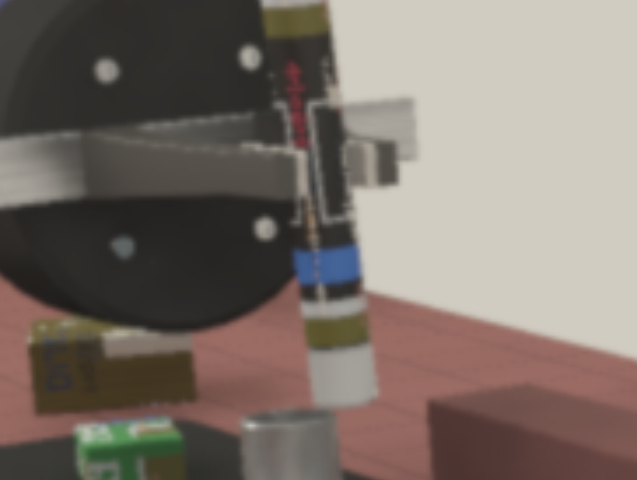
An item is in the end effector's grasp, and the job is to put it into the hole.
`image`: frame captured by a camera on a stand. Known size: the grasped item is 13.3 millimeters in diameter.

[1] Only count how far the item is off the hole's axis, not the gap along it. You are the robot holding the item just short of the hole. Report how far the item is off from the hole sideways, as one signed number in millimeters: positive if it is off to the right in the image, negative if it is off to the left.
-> +12.1 mm
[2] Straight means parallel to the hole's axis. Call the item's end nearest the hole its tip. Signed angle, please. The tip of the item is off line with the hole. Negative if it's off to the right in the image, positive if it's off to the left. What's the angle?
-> -2°
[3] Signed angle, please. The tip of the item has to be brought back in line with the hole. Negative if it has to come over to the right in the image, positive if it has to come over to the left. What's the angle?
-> 2°
